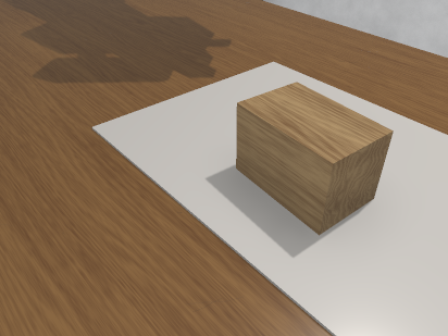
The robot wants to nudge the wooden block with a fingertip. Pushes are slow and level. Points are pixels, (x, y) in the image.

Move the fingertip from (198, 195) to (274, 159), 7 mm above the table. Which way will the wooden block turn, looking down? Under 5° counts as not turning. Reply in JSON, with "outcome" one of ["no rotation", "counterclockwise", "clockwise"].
{"outcome": "clockwise"}

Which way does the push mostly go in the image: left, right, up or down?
right
